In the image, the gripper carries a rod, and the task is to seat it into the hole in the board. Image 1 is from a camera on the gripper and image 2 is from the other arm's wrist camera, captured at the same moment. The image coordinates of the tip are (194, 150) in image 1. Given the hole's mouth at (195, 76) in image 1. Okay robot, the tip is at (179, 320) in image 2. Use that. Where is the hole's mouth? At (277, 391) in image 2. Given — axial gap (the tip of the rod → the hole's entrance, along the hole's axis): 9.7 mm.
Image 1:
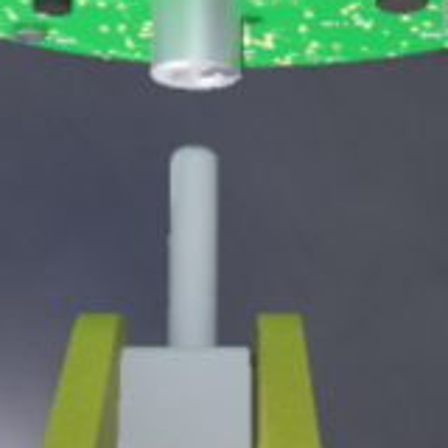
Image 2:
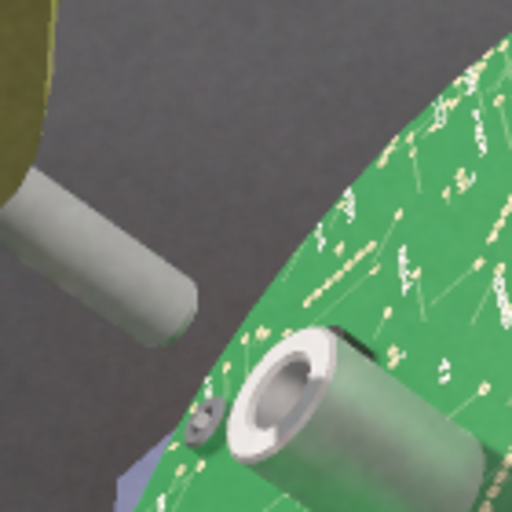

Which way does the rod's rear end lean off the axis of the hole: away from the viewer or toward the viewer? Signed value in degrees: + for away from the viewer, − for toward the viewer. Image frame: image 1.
0.0

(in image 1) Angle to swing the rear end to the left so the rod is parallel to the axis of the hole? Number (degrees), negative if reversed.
0.4

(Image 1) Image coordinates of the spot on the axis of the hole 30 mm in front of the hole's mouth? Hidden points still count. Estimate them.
(191, 316)

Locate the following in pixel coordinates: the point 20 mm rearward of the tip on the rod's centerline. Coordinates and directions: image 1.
(192, 314)

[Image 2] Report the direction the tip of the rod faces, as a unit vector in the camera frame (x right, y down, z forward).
[0.77, 0.54, 0.33]

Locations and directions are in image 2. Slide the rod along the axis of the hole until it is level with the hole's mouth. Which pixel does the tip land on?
(278, 391)

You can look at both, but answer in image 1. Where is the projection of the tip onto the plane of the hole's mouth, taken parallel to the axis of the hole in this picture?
(195, 76)

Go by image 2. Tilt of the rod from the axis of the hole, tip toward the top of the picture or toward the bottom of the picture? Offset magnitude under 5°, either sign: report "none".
none
